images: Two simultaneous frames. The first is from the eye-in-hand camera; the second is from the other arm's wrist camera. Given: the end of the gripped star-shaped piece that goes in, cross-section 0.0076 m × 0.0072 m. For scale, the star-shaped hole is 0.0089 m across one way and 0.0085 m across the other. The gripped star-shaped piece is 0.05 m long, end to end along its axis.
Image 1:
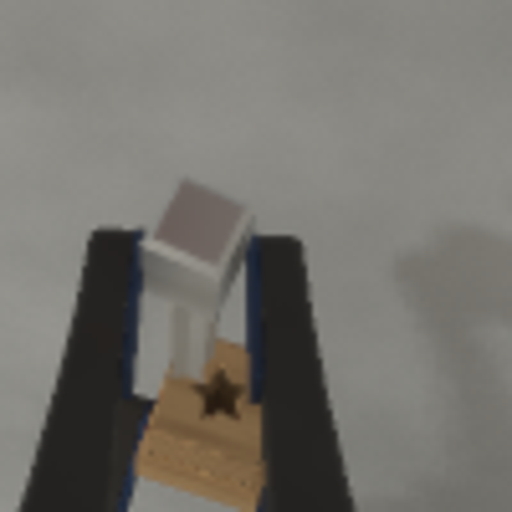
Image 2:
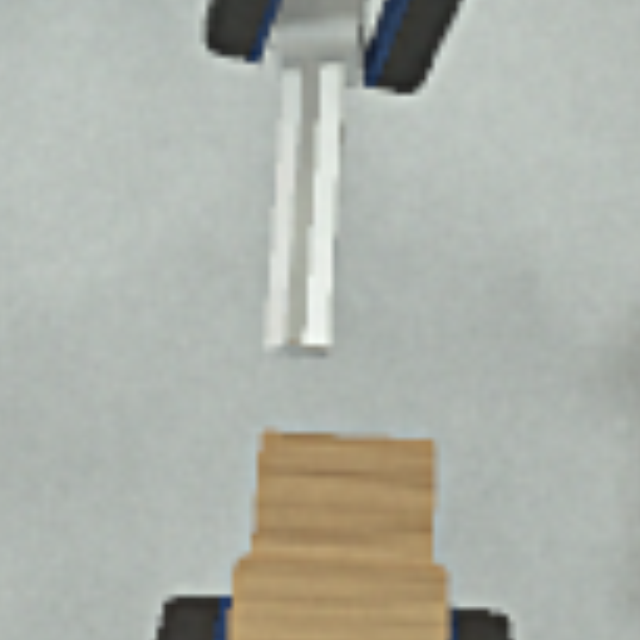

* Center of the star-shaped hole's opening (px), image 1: (220, 394)
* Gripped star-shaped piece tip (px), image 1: (188, 360)
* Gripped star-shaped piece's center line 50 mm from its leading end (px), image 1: (198, 223)
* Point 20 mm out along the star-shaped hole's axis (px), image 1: (227, 351)
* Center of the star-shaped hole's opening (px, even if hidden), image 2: (346, 455)
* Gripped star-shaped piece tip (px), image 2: (300, 352)
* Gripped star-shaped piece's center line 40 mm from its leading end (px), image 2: (320, 29)
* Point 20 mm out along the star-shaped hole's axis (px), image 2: (355, 280)
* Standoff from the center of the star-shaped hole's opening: 11.2 mm
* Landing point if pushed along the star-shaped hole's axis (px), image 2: (293, 452)
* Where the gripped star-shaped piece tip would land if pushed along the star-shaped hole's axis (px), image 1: (186, 384)

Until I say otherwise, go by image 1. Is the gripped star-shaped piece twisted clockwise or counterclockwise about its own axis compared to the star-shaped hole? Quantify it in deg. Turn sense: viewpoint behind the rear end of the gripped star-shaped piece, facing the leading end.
Clockwise, 7 degrees

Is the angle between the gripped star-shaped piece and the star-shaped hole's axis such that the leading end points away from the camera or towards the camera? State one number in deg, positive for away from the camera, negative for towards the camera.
1

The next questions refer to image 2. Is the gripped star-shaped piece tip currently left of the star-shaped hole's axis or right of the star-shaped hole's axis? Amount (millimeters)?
Left, 5.6 mm

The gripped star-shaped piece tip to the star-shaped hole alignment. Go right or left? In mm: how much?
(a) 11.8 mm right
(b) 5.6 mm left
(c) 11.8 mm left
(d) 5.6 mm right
d
